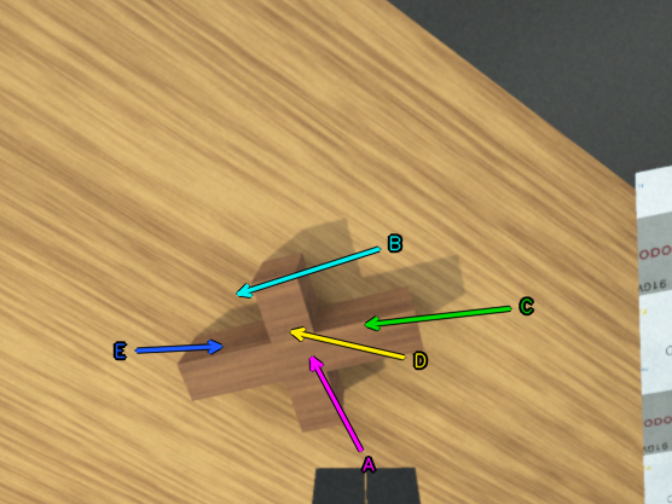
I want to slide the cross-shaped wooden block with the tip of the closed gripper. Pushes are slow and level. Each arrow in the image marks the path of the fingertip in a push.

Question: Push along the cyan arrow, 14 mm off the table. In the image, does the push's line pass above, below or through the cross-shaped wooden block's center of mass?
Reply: Above it

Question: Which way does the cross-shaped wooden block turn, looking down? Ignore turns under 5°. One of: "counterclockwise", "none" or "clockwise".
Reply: counterclockwise
